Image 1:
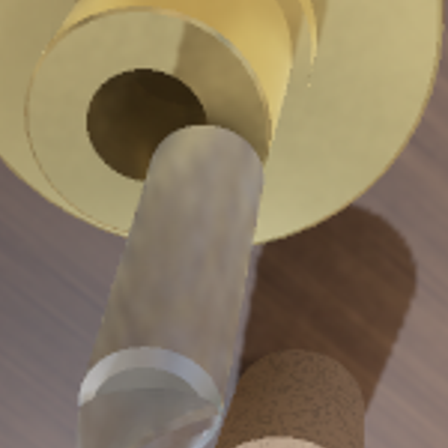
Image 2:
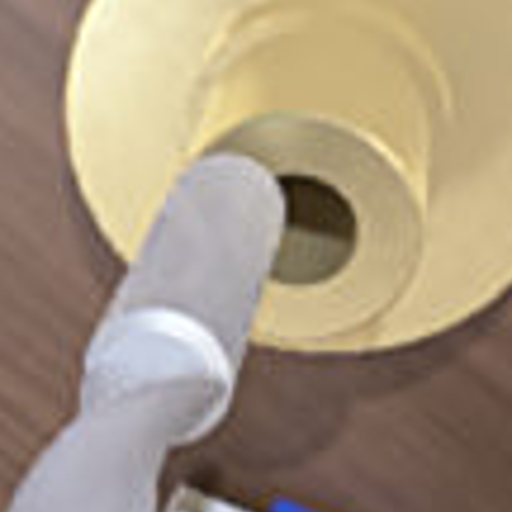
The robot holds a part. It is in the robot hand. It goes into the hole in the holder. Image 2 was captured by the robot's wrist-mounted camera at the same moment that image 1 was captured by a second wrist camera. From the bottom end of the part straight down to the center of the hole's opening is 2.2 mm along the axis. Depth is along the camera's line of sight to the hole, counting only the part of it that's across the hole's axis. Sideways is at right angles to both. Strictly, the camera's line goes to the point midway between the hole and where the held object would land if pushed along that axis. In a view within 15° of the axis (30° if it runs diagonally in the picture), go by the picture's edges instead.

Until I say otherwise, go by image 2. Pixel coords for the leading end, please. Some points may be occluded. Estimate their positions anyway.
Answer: (227, 206)
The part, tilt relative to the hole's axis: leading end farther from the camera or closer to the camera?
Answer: farther
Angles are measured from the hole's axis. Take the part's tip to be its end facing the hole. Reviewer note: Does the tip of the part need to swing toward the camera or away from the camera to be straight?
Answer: The tip needs to swing 5° toward the camera.
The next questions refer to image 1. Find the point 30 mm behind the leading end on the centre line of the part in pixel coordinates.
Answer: (159, 369)
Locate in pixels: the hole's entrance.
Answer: (147, 126)
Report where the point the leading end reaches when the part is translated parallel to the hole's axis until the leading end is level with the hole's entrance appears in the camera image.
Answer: (211, 160)
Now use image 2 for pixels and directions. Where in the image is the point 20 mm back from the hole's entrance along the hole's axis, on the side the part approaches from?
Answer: (273, 345)
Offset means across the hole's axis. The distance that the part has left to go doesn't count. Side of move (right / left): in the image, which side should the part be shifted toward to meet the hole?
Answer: Right
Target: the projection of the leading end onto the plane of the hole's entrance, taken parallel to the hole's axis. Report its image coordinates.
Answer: (231, 195)
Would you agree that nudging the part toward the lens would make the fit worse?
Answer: Yes
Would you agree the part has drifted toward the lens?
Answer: Yes
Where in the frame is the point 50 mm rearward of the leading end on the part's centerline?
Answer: (112, 490)
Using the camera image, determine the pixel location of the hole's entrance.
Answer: (296, 230)
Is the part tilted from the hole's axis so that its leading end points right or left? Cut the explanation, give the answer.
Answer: right
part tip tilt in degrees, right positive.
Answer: 2
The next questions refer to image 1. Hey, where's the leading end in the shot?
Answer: (208, 170)
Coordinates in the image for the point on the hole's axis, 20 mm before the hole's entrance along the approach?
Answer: (104, 221)
